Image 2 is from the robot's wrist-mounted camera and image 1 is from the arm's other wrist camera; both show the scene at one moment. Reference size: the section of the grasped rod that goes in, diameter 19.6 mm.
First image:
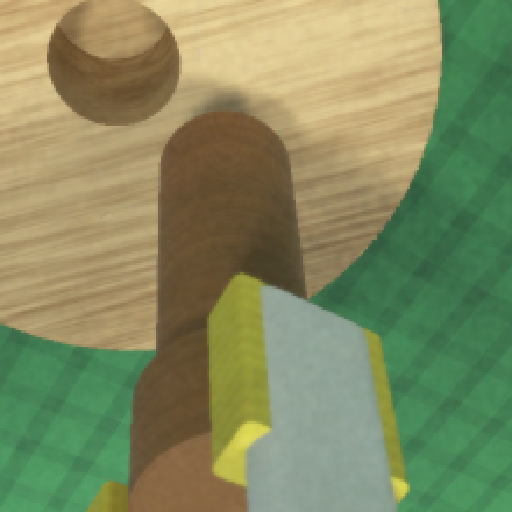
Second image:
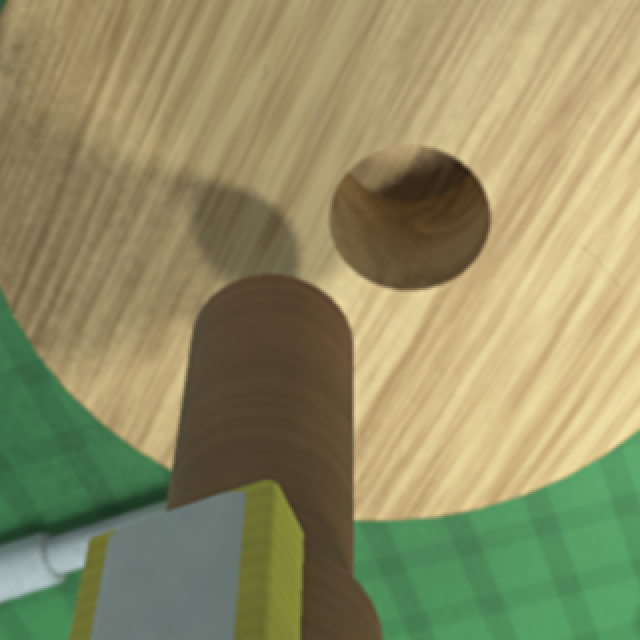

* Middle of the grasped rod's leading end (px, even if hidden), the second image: (273, 339)
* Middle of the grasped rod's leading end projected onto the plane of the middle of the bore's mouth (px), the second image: (281, 266)
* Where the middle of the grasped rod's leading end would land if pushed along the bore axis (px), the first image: (216, 112)
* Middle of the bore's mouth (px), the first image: (114, 63)
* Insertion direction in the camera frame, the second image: [0.03, -0.65, 0.76]
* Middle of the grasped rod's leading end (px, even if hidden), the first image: (225, 166)
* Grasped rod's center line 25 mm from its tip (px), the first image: (230, 259)
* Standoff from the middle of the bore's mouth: 17 mm
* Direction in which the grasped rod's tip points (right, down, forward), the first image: [-0.07, -0.72, 0.69]
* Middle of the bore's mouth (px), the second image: (409, 220)
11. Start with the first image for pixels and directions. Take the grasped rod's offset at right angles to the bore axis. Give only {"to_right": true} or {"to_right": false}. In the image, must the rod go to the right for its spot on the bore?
{"to_right": false}
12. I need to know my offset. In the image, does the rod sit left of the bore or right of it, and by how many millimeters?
Right of it, 15 mm
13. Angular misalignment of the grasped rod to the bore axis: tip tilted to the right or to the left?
Right
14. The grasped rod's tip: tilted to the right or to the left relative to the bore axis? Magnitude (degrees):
3 degrees right
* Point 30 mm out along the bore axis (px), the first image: (117, 160)
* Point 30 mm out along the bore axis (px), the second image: (408, 350)
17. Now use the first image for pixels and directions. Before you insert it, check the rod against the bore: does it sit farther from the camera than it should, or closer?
Farther
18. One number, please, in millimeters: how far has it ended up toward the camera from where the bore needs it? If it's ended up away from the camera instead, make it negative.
-9 mm
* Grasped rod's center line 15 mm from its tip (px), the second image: (268, 405)
